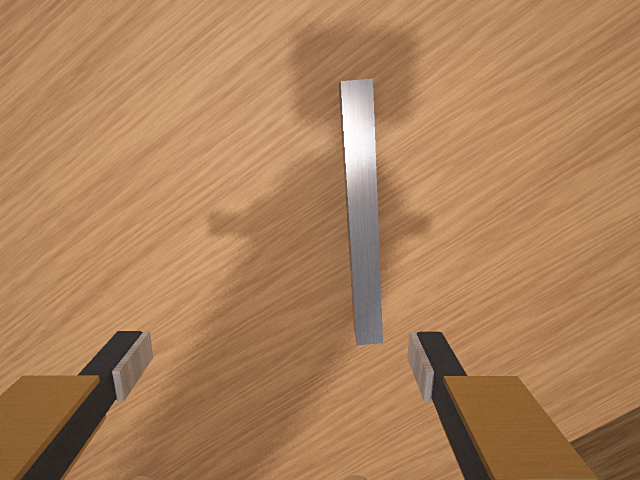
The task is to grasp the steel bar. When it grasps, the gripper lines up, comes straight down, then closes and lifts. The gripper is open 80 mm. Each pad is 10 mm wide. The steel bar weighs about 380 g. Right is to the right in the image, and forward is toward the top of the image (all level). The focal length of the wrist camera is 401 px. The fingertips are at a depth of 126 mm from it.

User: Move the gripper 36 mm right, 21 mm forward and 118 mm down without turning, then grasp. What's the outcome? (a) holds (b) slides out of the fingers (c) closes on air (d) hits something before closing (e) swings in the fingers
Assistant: a

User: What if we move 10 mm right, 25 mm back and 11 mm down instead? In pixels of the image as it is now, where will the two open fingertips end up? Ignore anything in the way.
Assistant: (200, 387) and (423, 387)

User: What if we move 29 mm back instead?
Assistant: (163, 419) and (402, 419)

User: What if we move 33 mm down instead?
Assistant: (185, 297) and (389, 298)

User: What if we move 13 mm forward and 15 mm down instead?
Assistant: (164, 284) and (400, 286)
